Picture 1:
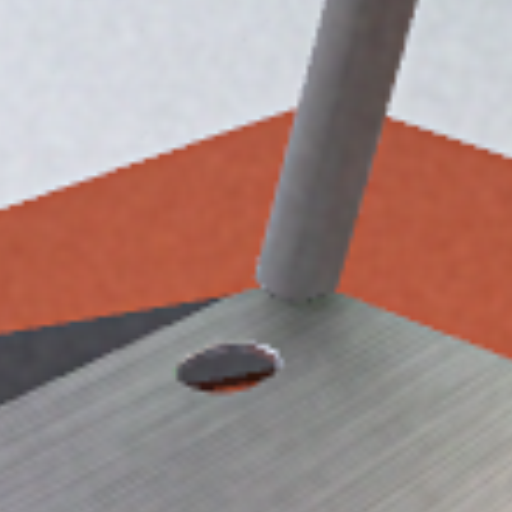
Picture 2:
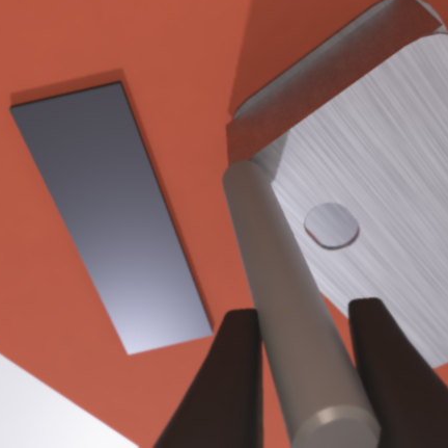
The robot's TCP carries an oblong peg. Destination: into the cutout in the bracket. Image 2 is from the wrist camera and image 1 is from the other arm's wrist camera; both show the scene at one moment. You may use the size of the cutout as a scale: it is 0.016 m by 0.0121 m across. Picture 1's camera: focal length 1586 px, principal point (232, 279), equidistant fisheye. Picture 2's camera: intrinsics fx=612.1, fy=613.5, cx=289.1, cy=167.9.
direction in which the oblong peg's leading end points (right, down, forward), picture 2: [-0.20, -0.34, 0.92]
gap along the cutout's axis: 1 mm
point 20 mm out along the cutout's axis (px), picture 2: (348, 279)
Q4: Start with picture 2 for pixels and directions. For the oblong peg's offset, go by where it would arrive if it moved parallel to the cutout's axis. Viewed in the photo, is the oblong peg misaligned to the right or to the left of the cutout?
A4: Left
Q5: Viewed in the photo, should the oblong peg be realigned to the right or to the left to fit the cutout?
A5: Right
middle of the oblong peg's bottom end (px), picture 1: (295, 285)
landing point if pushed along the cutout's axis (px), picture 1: (295, 292)
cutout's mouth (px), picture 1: (228, 366)
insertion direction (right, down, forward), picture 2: [-0.12, -0.51, 0.85]
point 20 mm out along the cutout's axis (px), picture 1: (231, 238)
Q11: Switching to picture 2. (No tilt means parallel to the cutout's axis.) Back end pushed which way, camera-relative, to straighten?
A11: Away from the camera.
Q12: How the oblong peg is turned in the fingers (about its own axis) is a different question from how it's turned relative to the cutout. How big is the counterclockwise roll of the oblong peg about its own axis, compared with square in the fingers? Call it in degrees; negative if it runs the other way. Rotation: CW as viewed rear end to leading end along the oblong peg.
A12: 23
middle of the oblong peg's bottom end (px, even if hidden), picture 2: (247, 186)
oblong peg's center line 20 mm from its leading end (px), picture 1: (325, 171)
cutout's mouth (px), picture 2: (332, 227)
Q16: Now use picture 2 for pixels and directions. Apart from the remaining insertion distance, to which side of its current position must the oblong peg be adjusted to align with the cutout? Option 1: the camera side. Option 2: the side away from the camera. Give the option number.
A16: 2
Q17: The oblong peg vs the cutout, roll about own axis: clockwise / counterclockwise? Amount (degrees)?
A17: 10° clockwise
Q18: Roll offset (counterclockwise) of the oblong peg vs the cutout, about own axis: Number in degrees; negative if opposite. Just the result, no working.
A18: -10
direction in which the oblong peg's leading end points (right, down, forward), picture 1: [-0.21, 0.86, 0.46]
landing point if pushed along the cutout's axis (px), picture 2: (246, 183)
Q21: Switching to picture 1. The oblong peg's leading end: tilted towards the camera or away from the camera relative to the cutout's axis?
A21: away
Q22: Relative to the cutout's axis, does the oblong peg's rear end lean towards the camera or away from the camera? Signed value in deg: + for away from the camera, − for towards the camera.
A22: -2
